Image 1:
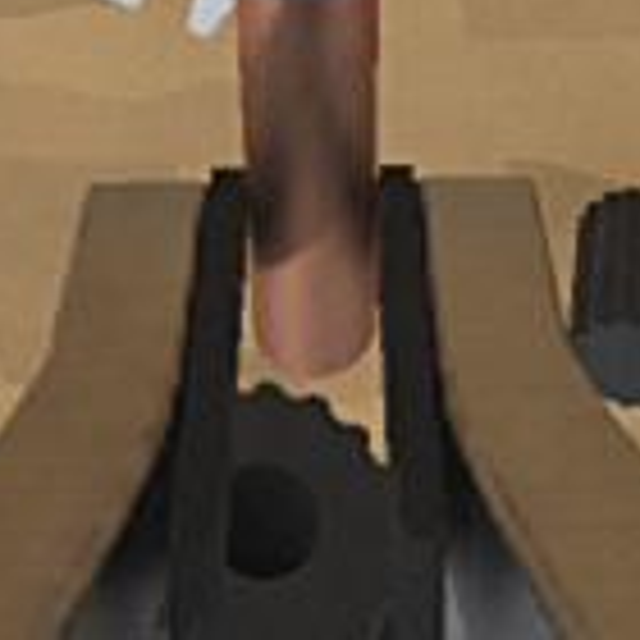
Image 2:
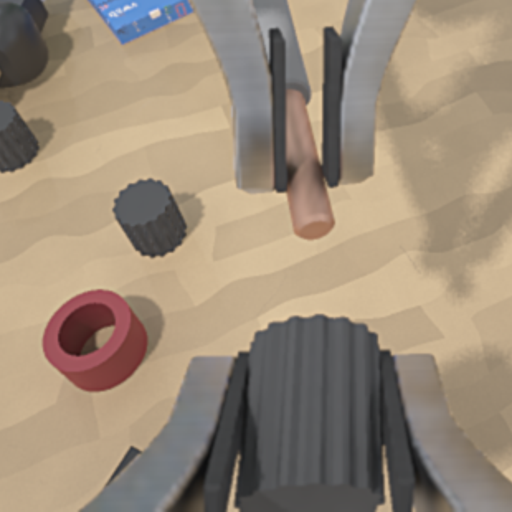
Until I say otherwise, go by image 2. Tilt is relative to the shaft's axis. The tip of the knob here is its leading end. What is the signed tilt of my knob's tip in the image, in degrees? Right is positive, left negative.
12°
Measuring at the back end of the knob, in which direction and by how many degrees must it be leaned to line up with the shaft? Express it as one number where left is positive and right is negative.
-12°
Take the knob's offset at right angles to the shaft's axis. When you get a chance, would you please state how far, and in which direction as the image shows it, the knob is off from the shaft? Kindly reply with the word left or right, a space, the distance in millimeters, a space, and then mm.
left 4.0 mm
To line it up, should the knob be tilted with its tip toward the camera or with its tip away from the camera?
Tilt it 2° with its tip toward the camera.
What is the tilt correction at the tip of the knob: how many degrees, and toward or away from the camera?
2° toward the camera
